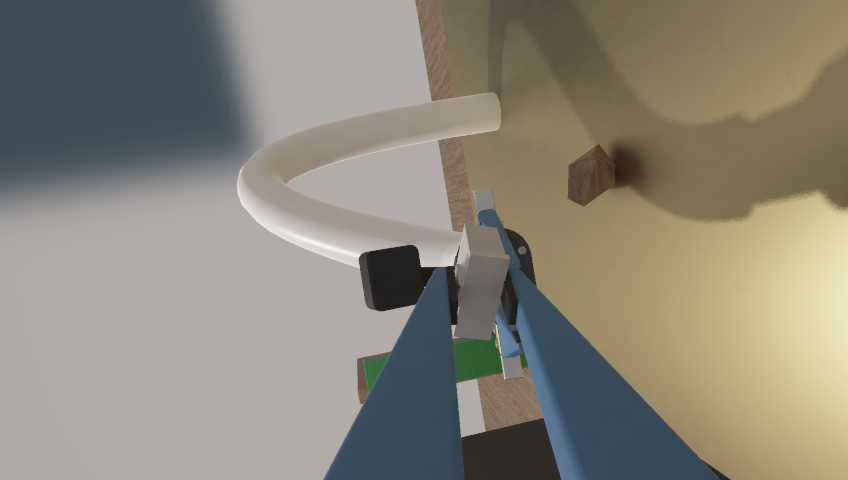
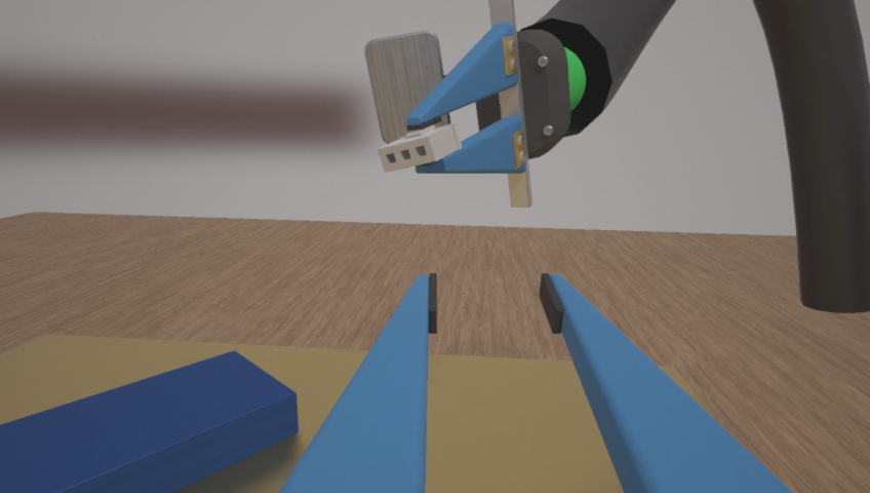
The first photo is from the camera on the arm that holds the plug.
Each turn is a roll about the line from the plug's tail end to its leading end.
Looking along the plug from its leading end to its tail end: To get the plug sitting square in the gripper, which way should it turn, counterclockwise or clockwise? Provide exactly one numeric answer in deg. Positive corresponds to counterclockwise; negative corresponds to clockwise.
-8
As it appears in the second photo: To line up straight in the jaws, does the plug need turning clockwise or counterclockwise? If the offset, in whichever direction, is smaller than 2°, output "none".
Clockwise
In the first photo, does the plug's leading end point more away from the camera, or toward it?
Away
